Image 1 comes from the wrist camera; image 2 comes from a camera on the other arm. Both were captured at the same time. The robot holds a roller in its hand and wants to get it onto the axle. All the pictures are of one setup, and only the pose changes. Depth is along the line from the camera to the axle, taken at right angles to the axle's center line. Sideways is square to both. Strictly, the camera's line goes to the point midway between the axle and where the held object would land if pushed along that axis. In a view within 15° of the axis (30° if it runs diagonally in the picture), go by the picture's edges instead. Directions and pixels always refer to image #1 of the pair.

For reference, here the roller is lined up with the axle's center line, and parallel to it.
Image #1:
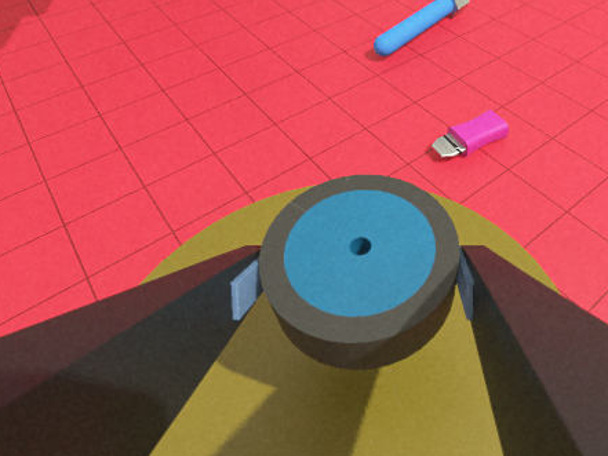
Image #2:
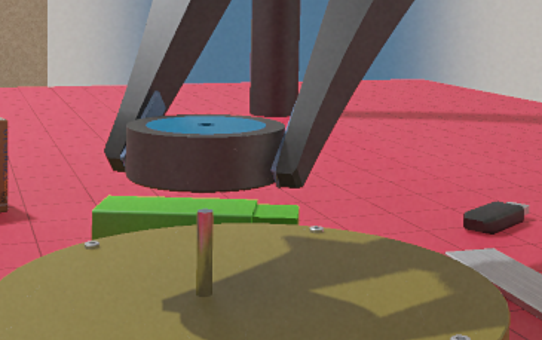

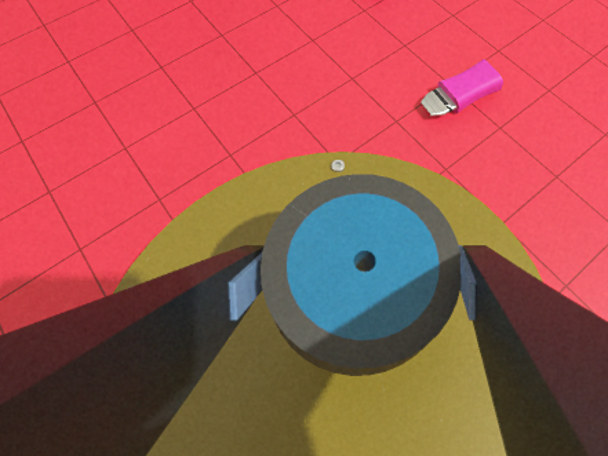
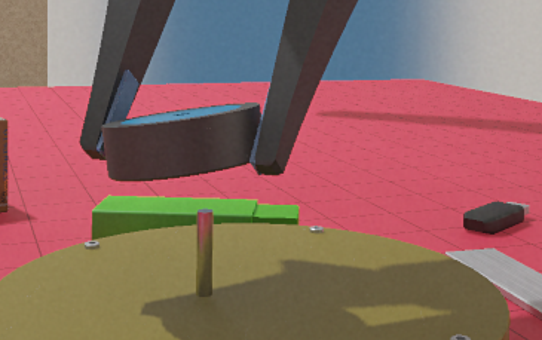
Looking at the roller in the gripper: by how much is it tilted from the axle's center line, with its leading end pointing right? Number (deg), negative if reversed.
-8
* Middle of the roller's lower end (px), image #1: (360, 280)
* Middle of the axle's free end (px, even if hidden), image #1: (350, 304)
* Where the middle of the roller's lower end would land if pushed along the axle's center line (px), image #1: (365, 293)
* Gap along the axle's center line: 14.2 mm

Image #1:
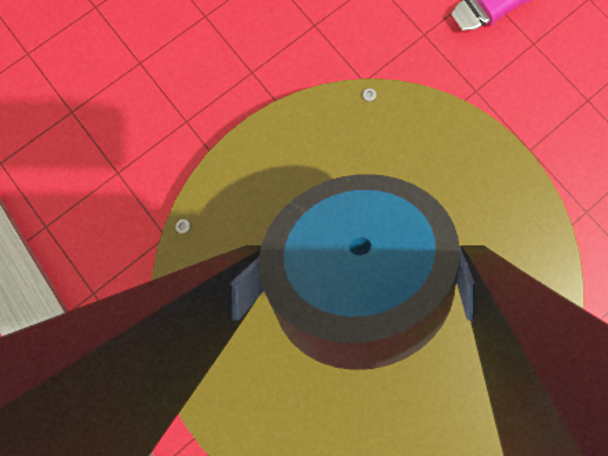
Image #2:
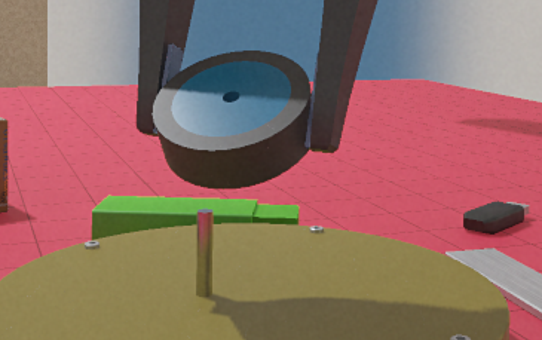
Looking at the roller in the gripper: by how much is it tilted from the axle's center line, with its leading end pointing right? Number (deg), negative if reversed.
1
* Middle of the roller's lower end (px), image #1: (365, 279)
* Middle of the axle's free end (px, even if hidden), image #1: (396, 252)
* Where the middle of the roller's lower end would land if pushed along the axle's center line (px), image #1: (370, 277)
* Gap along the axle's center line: 22.4 mm

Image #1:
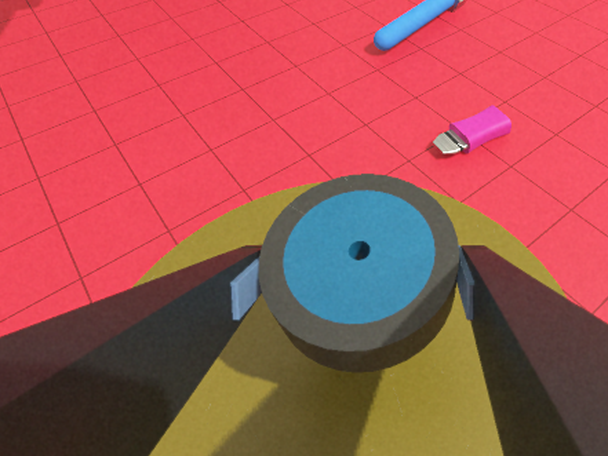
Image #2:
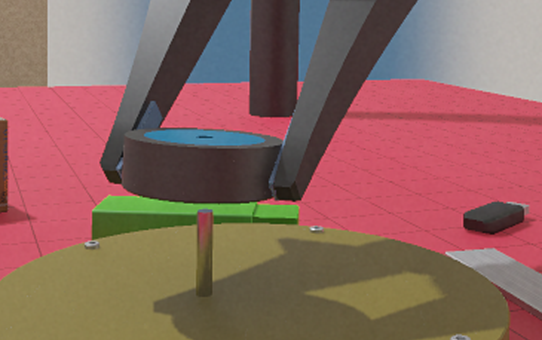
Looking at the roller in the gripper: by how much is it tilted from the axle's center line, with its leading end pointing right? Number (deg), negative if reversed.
2
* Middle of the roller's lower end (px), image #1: (365, 280)
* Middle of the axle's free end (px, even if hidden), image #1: (368, 303)
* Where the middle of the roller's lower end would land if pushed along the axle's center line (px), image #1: (367, 293)
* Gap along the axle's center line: 7.4 mm

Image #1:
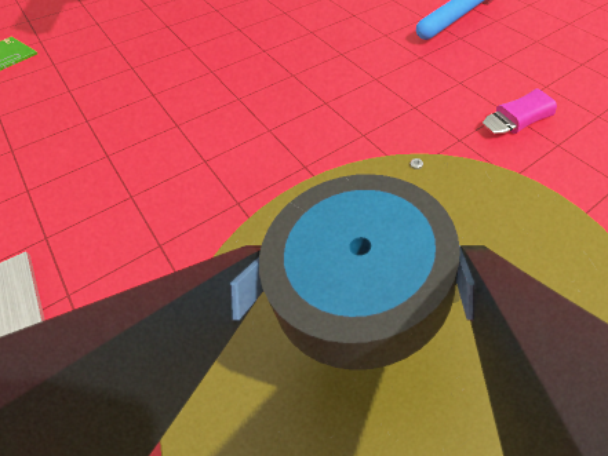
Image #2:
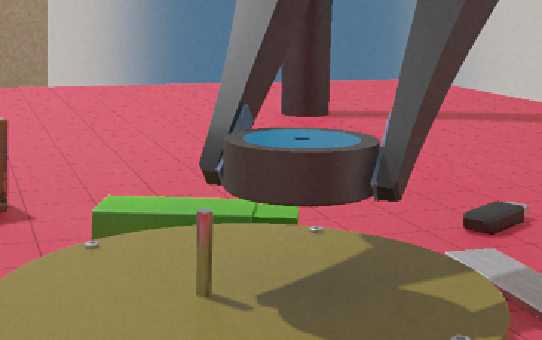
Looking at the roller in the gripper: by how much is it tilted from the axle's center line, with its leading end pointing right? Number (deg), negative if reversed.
0
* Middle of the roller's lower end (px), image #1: (365, 279)
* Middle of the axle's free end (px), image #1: (459, 253)
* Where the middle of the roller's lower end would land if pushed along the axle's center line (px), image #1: (366, 292)
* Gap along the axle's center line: 6.6 mm
